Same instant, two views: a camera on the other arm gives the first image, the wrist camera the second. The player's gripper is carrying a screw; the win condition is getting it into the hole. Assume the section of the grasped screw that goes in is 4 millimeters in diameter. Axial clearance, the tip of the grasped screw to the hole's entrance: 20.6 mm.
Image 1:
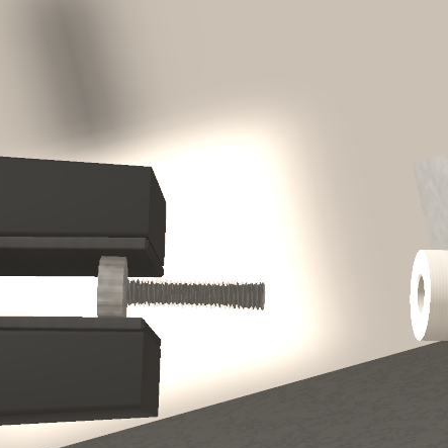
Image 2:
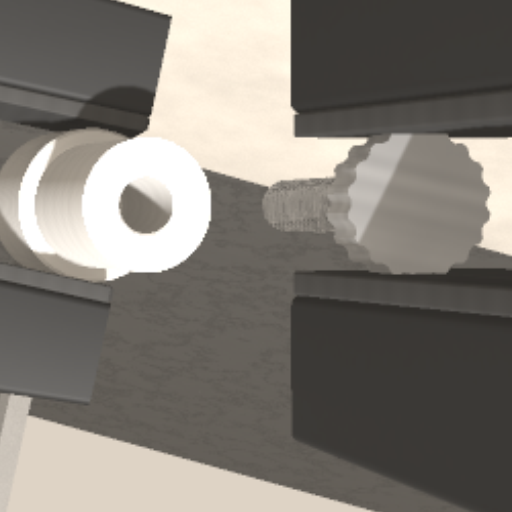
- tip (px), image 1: (263, 296)
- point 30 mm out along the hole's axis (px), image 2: (303, 204)
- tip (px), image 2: (285, 205)
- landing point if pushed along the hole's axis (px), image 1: (414, 299)
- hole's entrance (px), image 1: (419, 295)

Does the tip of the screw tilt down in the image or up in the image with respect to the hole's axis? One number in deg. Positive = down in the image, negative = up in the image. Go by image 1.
0.6
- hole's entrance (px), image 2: (147, 205)
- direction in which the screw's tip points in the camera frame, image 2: [-0.11, -0.01, 0.99]

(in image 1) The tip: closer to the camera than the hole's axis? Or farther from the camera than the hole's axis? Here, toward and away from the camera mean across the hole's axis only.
farther

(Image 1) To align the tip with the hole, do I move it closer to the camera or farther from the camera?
closer
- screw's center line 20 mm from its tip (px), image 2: (404, 203)

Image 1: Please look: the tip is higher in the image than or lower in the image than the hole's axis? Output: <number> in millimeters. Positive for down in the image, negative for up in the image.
0.6

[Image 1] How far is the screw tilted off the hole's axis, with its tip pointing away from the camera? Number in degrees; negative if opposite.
3.9

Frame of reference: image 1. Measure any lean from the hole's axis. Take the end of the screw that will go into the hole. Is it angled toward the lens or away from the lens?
Away from the lens
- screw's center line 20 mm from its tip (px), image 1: (116, 291)
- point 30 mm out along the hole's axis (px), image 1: (194, 290)
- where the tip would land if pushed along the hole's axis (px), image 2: (181, 206)

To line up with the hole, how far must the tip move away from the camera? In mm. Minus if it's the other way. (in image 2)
-3.2

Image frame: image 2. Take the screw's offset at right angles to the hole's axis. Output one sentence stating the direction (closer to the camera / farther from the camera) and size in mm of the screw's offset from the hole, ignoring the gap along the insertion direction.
The screw is 3.2 mm farther from the camera.
